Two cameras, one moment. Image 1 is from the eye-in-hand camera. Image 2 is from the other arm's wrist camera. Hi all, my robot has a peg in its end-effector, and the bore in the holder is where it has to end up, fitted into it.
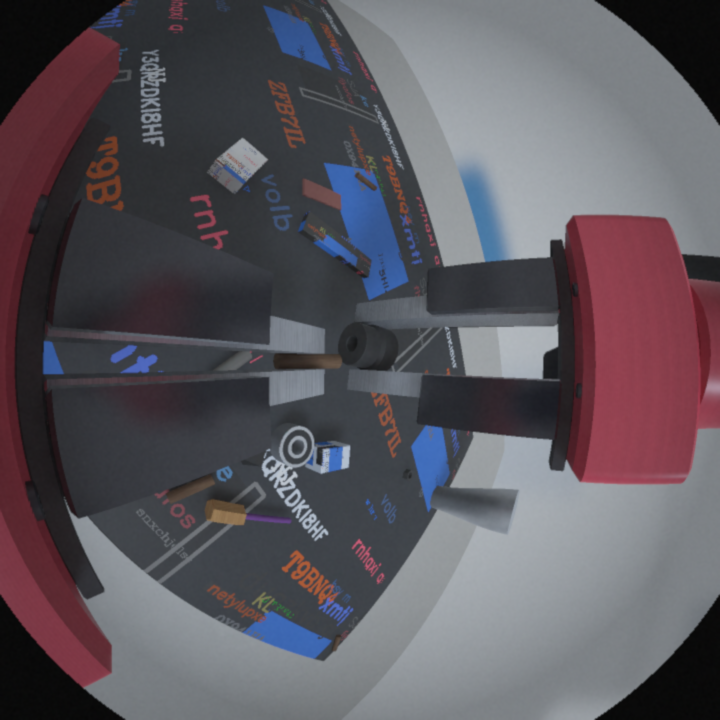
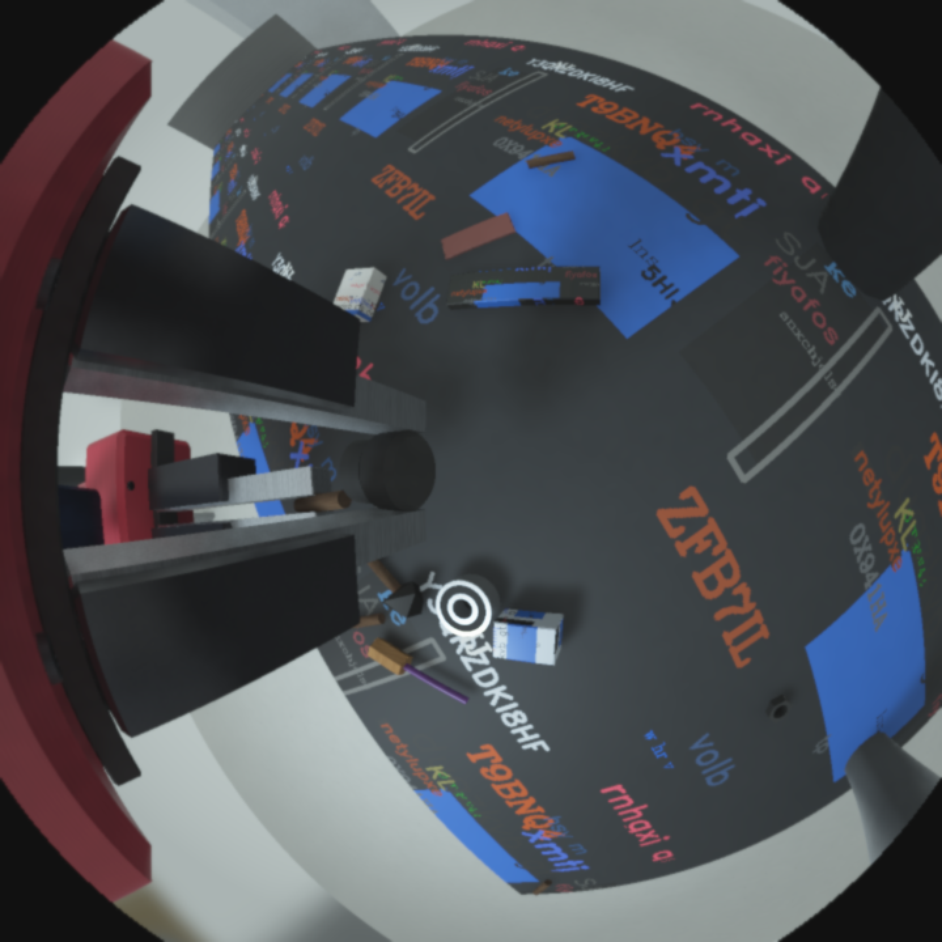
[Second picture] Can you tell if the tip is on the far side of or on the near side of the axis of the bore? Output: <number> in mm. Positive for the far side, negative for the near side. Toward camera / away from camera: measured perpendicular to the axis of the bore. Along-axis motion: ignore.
-0.7

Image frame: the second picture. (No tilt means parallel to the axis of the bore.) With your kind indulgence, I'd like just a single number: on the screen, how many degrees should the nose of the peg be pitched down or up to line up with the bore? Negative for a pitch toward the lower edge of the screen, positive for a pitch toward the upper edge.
-8°

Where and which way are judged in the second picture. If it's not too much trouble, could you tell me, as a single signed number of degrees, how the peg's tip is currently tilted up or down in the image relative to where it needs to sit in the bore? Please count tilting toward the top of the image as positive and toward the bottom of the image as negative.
+8°
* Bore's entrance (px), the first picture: (351, 343)
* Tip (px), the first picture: (337, 361)
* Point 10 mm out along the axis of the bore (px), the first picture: (336, 339)
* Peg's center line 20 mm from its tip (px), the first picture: (300, 361)
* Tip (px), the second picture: (344, 499)
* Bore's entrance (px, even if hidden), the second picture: (362, 471)
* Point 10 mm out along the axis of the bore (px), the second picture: (344, 471)
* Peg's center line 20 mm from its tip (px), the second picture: (314, 503)
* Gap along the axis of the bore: 8.7 mm
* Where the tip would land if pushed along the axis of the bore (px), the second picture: (360, 500)
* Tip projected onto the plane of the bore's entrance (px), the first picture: (350, 363)

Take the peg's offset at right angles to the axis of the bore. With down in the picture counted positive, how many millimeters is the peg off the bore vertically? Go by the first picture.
10.0 mm

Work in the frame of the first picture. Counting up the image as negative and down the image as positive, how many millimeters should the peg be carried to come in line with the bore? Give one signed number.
-10.0 mm
